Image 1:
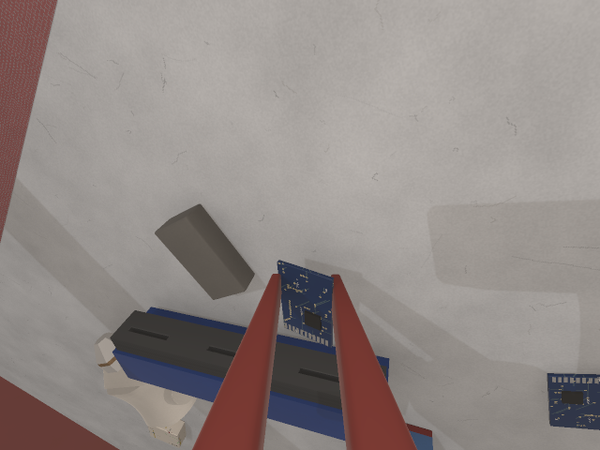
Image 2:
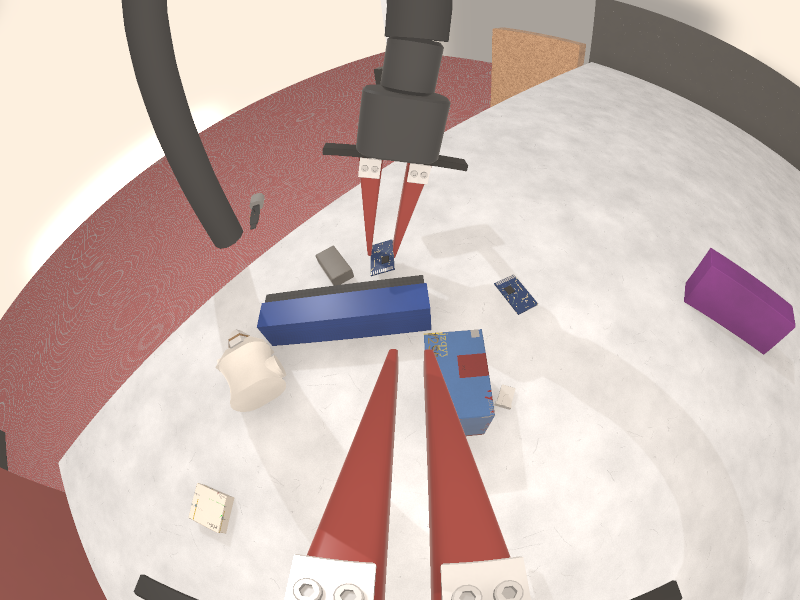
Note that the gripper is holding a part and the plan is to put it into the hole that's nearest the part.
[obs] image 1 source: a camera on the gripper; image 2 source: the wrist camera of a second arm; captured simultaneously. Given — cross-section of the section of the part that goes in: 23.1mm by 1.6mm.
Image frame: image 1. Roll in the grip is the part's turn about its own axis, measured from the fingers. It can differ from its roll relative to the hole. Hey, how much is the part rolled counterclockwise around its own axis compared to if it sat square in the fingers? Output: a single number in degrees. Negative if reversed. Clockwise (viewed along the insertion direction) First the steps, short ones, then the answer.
Across its tip, its midline runs from (285,326) to (331,346)
Square in the fingers, that would run from (281,336) to (334,335)
So it's rolled about 27° clockwise
Answer: -27
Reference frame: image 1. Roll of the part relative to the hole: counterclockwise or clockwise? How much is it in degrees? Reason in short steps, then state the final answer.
Across its tip, its midline runs from (285,326) to (331,346)
Matched to the hole, that would run from (282,331) to (333,341)
So it's rolled about 13° clockwise
Answer: Clockwise, 13°
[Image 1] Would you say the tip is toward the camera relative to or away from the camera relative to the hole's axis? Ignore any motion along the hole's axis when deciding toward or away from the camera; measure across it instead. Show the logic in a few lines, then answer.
Image 1: tip at (307,336), hole at (324,376)
Image 2: tip at (382,272), hole at (392,284)
Let g be the gap along the axis, d the offset away from image 1's camera, and s the offset to the right in image 1
s ≈ -7.2 mm
In image 1 it looks 15.5 mm out along the axis: 0.5 g + 0.86 d + 0.04 s = 15.5
In image 2 it looks 10.8 mm out along the axis: 0.77 g - 0.63 d - 0.11 s = 10.8
Solving: g = 19.0 mm, d = 7.3 mm
Answer: Away
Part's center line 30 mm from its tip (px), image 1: (305,287)
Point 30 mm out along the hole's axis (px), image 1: (324,334)
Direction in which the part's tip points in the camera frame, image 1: [0.05, 0.83, 0.56]
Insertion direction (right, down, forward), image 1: [0.05, 0.83, 0.56]
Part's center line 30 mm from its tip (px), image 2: (381,249)
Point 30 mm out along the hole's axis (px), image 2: (390,258)
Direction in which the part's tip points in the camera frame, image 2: [0.07, 0.80, -0.60]
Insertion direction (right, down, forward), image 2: [0.07, 0.80, -0.60]
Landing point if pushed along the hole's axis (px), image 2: (383,289)
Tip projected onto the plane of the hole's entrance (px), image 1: (309,361)
